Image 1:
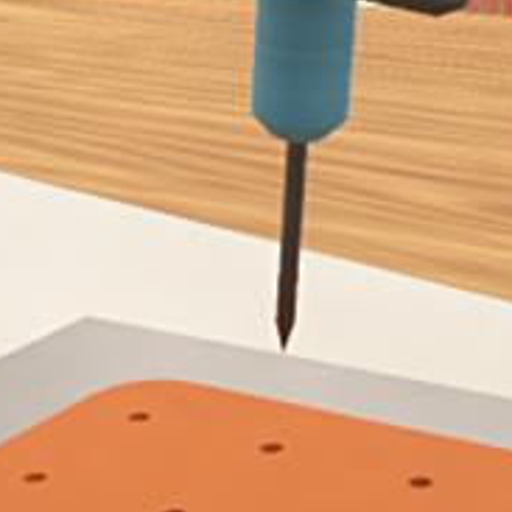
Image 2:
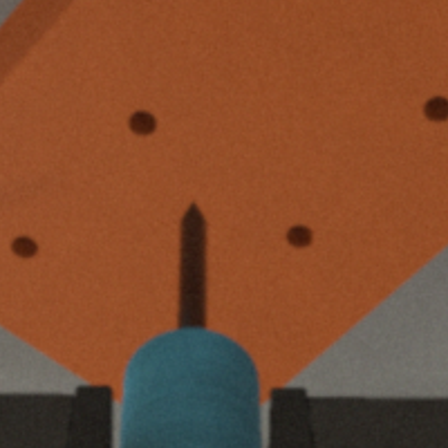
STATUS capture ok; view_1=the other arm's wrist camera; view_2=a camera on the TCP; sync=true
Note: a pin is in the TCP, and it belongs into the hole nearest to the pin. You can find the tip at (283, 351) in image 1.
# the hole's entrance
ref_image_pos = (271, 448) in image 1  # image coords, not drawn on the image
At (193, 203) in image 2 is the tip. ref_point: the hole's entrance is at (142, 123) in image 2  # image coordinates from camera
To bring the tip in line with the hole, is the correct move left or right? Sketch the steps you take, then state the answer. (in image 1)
Tip at (283, 351), hole at (271, 448)
Gap along the axis ≈ 13.6 mm
Pushed straight in, it lands at (287, 469)
Its miss has a component of 15.1 px right
Scale that way ≈ 9.16 px/mm
Offset = 15.1 / 9.16 = 1.6 mm
So: left
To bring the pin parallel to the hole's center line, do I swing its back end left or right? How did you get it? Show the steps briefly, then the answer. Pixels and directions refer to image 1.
Tip at (283, 351)
30 mm back along its center line: (302, 70)
If it were straight, that would be at (272, 64)
The difference has a component of 29.5 px right
At about 10.29 px/mm, that's 29.5 / 10.29 = 2.9 mm
Its back end leans asin(2.9 / 30) = 6° that way, so its tip points left
So: left
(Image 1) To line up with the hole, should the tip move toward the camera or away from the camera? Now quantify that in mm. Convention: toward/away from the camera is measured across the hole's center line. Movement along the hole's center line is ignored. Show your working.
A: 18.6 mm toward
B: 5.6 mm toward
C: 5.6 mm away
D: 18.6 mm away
Image 1: tip at (283, 351), hole at (271, 448)
Image 2: tip at (193, 203), hole at (142, 123)
Let g be the gap along the axis, d the offset away from image 1's camera, and s the offset to the right in image 1
s ≈ 1.7 mm
In image 1 it looks 10.0 mm out along the axis: 0.91 g + 0.41 d = 10.0
In image 2 it looks 5.4 mm across the axis (right is positive): -0.99 d - 0.1 s = 5.4
Solving: g = 13.5 mm, d = -5.6 mm
So: C
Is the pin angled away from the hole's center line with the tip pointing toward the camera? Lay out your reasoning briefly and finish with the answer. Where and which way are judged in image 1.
If it were straight, the pin would be seen about 69° from end-on
It's seen about 65° from end-on
Its back end leans 69 - 65 = 4° toward the camera, so its tip points away from the camera
So: no
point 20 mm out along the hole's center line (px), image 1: (264, 276)
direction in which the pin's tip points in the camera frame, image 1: [-0.06, 0.91, 0.41]
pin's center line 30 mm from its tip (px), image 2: (191, 421)
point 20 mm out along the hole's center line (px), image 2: (114, 257)
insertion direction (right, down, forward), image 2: [0.08, -0.63, 0.77]
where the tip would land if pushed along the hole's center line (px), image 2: (207, 115)
